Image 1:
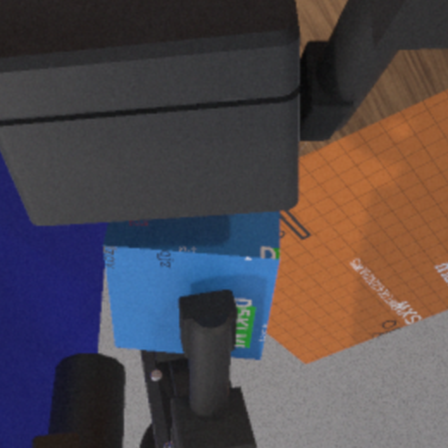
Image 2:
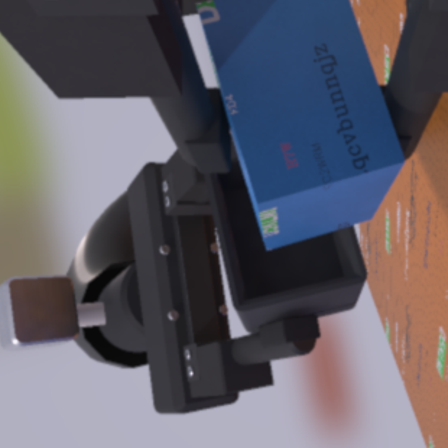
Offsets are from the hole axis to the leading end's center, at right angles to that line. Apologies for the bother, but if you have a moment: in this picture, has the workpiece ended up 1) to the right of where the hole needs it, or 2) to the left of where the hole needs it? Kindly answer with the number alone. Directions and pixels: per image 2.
1
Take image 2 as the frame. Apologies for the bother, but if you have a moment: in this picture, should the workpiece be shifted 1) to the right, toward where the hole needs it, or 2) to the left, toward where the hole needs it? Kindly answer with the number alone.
2
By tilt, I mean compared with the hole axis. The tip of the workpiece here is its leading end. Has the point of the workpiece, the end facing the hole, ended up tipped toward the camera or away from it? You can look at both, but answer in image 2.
Away from it
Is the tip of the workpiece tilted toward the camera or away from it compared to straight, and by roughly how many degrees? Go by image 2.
Away from the camera, 8°
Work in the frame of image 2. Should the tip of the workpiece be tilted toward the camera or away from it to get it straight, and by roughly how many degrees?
Toward the camera, 8°
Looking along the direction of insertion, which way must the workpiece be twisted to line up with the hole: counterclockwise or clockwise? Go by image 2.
clockwise
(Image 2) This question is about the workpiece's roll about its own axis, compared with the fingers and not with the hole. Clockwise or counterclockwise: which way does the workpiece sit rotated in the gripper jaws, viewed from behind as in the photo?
Counterclockwise
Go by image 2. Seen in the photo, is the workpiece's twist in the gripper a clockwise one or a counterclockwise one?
It's a counterclockwise twist.
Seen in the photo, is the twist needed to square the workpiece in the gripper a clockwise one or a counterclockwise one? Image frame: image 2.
It's a clockwise twist.
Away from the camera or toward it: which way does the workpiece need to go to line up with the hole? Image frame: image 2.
toward
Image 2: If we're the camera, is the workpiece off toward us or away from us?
away from us
